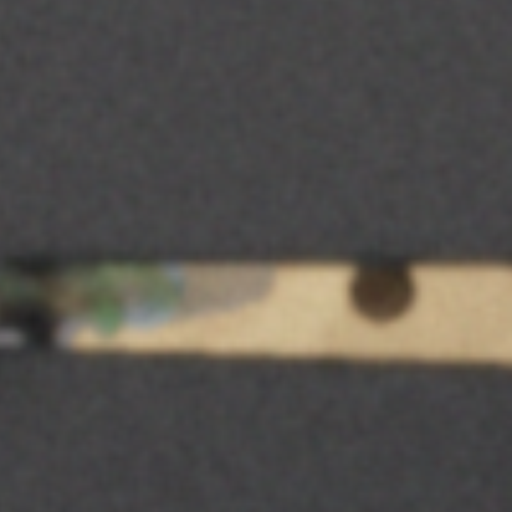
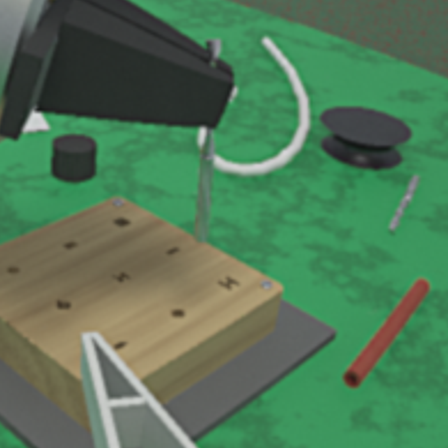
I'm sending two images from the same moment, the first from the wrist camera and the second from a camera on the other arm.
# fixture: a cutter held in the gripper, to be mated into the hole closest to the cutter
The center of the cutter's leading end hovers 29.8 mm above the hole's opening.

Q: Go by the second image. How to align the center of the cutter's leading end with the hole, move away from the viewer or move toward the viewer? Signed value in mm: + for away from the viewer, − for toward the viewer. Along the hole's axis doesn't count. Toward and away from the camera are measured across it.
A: 0.6
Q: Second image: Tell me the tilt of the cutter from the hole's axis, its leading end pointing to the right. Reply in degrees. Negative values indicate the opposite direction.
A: 2
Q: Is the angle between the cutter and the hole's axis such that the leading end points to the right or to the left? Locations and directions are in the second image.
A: right
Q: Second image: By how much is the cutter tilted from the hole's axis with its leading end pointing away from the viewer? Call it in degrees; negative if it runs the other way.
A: -3
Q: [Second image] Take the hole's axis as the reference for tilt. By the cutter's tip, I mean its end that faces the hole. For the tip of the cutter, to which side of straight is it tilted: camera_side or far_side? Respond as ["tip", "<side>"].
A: ["tip", "camera_side"]
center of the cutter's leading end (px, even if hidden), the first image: [242, 272]
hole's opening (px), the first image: [381, 291]
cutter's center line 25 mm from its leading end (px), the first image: [157, 284]
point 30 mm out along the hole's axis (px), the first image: [311, 285]
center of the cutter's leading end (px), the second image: [200, 240]
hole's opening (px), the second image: [178, 312]
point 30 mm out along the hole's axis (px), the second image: [187, 237]
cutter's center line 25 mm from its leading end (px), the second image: [206, 168]
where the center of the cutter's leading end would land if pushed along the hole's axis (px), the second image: [190, 315]
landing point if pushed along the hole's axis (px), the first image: [323, 280]
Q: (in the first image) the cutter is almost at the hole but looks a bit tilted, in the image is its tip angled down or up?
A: its tip is angled up.
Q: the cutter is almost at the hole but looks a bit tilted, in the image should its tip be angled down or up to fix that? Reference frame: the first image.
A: its tip should be angled down.
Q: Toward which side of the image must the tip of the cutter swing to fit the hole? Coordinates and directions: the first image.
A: Right
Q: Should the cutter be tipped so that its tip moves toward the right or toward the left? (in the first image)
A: Its tip should move toward the right.
